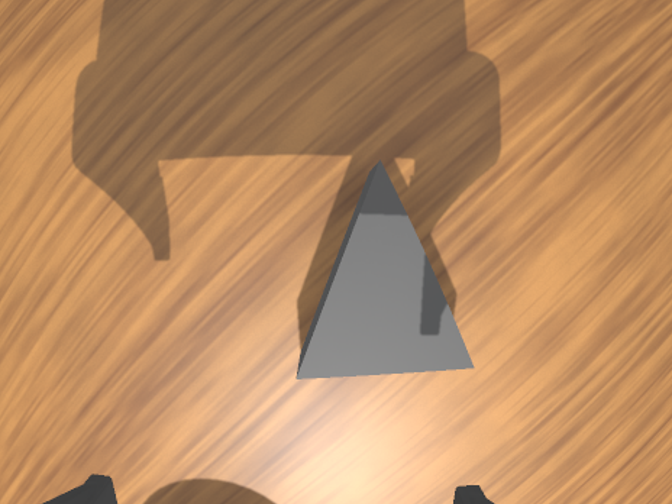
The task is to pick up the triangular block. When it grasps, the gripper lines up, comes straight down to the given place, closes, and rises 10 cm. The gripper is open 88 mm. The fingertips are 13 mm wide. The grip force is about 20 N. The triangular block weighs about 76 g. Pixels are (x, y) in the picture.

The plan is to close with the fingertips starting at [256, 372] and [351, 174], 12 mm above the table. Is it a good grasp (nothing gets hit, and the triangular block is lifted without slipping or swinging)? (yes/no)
no
